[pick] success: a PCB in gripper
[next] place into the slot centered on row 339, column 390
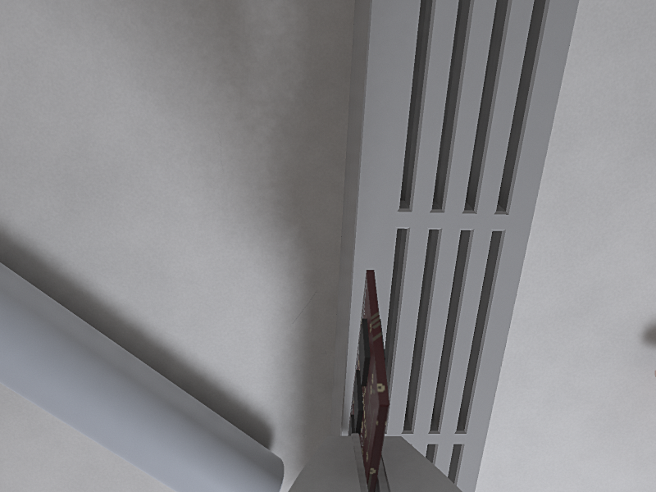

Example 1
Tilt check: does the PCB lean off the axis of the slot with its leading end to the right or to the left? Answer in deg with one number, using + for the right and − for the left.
5
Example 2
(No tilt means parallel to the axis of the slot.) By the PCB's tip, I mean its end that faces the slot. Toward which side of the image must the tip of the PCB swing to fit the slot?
Left
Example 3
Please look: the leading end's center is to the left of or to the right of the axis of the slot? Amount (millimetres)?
Left, 9 mm
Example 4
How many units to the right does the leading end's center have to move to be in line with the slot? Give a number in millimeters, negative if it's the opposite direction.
9
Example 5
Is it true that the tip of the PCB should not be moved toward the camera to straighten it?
Yes
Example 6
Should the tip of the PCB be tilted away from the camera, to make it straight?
Yes
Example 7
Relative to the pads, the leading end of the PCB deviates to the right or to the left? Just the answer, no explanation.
Right
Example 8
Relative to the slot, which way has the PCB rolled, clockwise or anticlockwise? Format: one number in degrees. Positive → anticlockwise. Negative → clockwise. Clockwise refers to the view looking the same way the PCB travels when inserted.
0
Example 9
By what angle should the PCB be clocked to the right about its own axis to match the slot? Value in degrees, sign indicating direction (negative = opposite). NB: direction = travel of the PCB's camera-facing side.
0
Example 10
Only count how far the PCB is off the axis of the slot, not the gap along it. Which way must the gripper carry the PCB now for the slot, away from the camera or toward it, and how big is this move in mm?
Toward the camera, 1 mm.
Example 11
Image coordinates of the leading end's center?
(358, 368)
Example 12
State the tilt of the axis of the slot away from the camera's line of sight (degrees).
35°
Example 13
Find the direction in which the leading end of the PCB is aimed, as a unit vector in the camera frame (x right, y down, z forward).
[0.00, -0.56, 0.83]
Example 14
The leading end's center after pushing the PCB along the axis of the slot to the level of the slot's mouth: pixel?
(355, 350)
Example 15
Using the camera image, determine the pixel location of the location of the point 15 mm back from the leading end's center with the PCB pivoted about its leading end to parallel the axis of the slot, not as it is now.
(365, 413)
